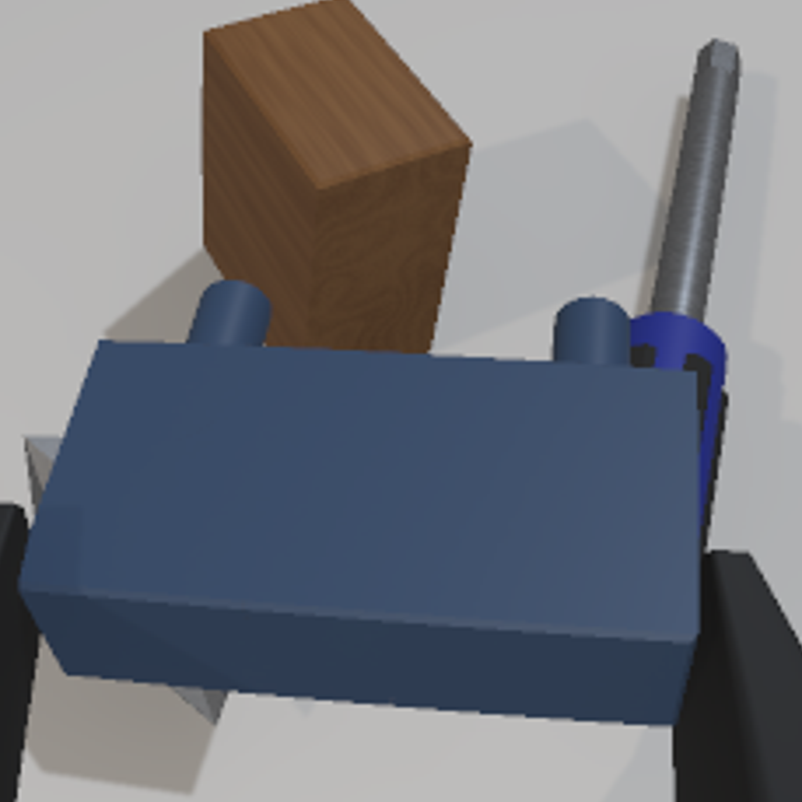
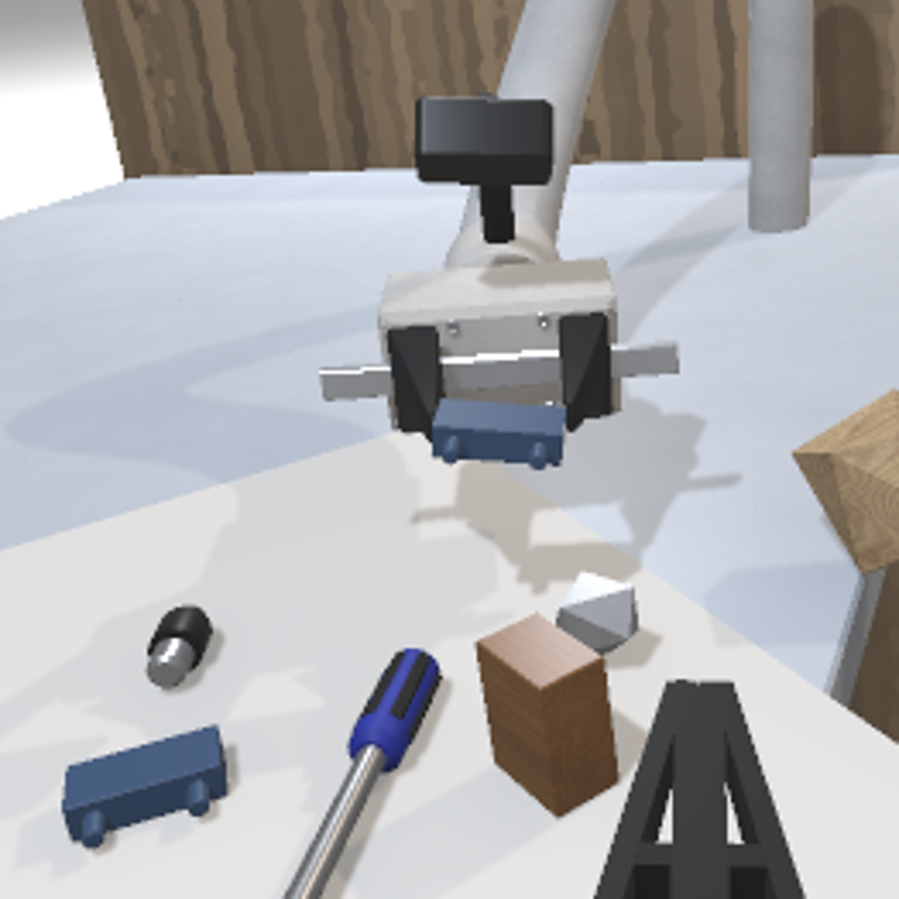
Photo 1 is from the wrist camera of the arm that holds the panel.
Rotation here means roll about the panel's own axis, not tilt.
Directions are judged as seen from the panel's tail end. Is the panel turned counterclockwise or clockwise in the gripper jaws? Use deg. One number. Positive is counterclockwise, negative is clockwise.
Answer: 7
